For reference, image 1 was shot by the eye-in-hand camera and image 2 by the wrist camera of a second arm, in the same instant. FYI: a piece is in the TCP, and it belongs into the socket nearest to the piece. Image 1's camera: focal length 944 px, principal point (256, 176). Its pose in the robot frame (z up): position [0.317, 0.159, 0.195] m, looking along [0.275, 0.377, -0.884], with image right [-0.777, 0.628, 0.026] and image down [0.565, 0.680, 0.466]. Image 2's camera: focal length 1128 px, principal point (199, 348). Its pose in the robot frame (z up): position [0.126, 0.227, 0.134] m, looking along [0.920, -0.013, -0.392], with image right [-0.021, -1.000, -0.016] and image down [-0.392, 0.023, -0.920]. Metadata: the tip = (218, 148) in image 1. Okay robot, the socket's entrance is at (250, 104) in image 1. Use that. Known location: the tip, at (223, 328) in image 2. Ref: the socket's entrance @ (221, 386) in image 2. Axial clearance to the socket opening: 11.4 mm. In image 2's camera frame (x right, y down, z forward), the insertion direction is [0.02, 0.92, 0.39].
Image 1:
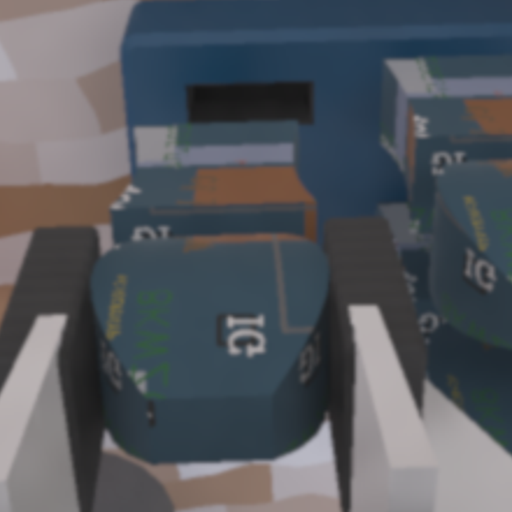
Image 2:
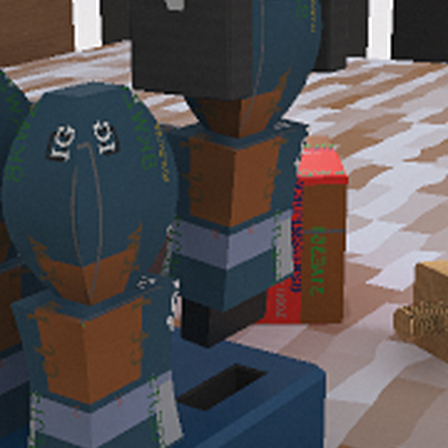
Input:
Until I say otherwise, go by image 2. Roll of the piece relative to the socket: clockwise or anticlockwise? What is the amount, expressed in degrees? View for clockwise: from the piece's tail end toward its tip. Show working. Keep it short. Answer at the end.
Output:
Across its tip, its midline runs from (210, 323) to (236, 333)
Matched to the socket, that would run from (210, 323) to (236, 333)
So it's rolled about 0°
Answer: 0 degrees

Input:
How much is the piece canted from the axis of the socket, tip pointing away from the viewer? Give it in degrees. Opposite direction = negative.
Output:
4

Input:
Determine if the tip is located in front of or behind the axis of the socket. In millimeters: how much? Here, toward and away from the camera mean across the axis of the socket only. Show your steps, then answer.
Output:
Image 2: tip at (223, 328), socket at (221, 386)
Image 1: tip at (218, 148), socket at (250, 104)
Let g be the gap along the axis, d the offset away from image 2's camera, and s the offset to the right in image 2
s ≈ 0.6 mm
In image 2 it looks 13.4 mm out along the axis: 0.91 g + 0.42 d = 13.4
In image 1 it looks -6.4 mm across the axis (right is positive): -0.83 d - 0.56 s = -6.4
Solving: g = 11.4 mm, d = 7.3 mm
Answer: 7.3 mm behind

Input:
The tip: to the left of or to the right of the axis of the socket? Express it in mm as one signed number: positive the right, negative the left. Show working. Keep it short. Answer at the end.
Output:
Tip at (223, 328), socket at (221, 386)
Gap along the axis ≈ 11.4 mm
Pushed straight in, it lands at (223, 373)
Its miss has a component of 2.6 px to the right
Scale that way ≈ 4.29 px/mm
Offset = 2.6 / 4.29 = 0.6 mm
Answer: 0.6

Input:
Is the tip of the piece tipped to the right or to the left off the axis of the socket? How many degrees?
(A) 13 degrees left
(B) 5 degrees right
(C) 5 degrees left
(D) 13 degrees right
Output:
C

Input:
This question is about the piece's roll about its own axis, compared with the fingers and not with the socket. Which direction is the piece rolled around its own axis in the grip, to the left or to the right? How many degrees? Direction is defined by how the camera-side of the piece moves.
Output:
0 degrees
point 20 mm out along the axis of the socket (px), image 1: (252, 149)
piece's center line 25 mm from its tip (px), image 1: (217, 200)
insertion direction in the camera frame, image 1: [-0.03, -0.47, 0.88]
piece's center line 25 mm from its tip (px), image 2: (231, 227)
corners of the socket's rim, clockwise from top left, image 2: (175, 400), (236, 365), (264, 372), (204, 409)
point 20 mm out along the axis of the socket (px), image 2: (220, 305)
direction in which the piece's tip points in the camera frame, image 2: [-0.06, 0.89, 0.45]
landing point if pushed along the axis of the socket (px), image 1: (218, 123)

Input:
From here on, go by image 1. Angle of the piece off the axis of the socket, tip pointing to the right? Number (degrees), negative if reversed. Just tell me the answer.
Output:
0
